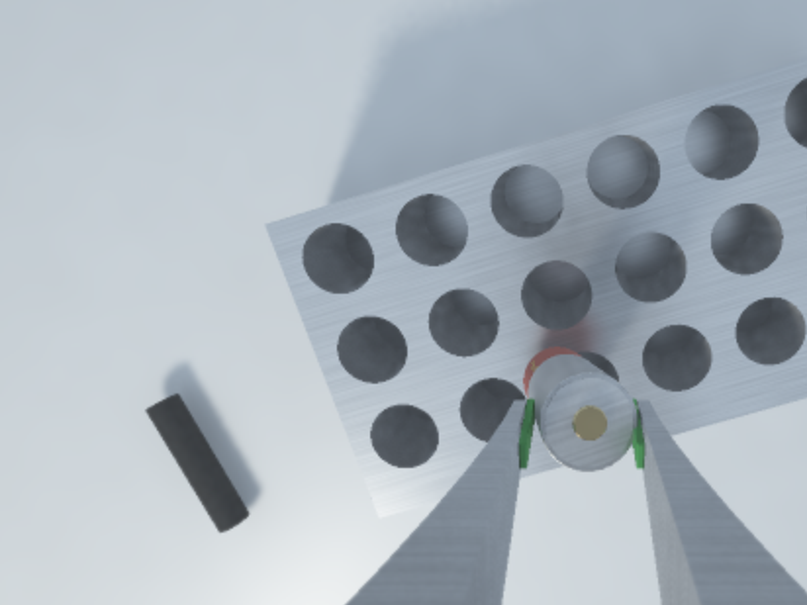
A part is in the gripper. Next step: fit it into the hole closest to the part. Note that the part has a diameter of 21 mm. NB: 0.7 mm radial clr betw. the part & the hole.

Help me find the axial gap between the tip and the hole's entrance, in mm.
5.1 mm
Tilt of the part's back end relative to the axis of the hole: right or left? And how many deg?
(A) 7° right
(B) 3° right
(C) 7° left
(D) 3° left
A
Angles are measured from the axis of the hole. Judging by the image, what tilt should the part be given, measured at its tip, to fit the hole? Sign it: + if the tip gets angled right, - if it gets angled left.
7°
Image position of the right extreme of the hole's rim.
(619, 386)
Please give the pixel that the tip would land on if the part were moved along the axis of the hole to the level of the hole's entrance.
(557, 374)
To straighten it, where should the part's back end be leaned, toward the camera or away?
It should be leaned away from the camera.
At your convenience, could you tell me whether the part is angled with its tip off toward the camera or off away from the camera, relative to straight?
Away
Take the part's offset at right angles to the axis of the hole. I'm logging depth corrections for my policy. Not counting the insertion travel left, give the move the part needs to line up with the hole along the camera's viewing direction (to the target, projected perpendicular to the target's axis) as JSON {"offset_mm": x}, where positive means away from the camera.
{"offset_mm": 3.0}
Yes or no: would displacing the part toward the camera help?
No
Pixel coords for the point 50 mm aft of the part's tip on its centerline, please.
(577, 406)
